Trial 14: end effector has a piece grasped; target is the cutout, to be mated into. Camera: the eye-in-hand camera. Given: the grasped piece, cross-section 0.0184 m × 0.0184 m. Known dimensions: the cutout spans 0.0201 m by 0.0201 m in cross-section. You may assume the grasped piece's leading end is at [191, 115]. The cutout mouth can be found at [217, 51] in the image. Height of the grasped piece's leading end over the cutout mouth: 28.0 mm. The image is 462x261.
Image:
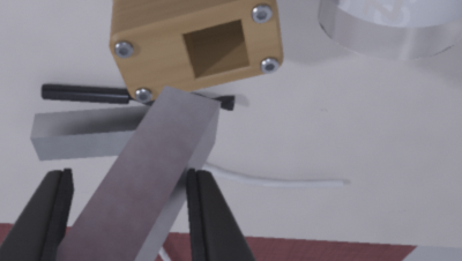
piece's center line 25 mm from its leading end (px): [159, 168]
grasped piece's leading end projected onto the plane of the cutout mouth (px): [187, 60]
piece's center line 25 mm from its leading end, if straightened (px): [194, 175]
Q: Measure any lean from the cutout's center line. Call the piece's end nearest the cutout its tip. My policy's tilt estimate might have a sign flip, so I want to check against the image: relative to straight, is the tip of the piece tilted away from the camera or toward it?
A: The tip is tilted away from the camera.
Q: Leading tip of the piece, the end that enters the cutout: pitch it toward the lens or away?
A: Toward the lens
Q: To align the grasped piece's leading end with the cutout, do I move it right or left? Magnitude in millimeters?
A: 10.7 mm right
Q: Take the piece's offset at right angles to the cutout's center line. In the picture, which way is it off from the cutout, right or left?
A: left
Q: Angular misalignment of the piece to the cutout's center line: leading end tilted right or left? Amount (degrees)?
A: 24.0° right
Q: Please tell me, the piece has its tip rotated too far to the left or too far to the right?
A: Too far to the right.
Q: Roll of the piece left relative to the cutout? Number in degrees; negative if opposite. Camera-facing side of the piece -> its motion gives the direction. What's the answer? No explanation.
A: -17.1
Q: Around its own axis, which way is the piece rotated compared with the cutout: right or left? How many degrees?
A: 17.1° right
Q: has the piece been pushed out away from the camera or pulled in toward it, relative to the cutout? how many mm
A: pushed out away from the camera, 2.2 mm
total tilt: 24.4°
